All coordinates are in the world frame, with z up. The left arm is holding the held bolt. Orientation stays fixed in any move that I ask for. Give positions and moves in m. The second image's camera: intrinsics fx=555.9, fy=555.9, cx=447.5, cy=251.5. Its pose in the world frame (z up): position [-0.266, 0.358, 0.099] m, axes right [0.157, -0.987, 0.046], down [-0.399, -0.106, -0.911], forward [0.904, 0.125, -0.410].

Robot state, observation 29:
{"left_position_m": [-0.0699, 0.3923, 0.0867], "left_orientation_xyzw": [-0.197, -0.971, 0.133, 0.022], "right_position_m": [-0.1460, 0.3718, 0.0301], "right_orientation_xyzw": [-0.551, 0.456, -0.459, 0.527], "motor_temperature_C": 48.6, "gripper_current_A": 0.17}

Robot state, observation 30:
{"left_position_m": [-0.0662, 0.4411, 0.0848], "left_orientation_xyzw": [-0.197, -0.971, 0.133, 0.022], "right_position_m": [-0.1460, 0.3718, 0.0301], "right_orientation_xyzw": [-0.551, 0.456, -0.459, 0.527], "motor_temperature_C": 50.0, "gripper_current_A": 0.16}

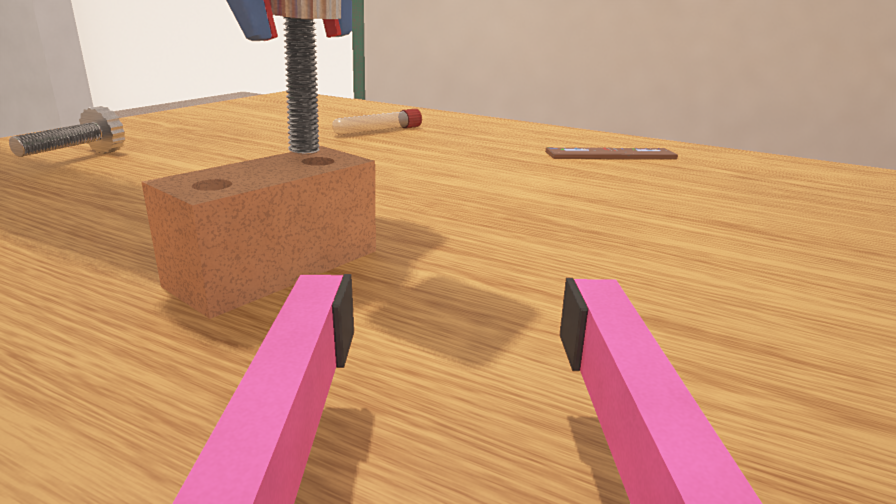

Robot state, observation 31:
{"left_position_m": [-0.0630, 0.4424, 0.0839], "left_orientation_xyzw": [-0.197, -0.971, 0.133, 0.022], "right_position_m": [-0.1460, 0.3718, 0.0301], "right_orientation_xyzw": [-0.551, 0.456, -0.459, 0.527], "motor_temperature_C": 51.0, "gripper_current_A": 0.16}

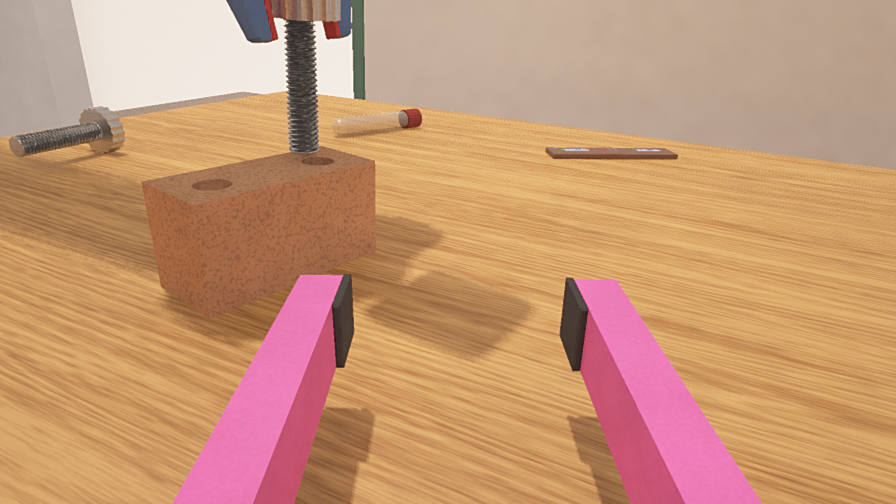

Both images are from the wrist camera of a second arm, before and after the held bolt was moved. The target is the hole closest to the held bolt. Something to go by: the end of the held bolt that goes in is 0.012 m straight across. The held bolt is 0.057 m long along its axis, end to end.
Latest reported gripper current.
0.16 A
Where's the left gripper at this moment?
[-0.0630, 0.4424, 0.0839]
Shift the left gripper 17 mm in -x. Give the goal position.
[-0.0800, 0.4424, 0.0839]
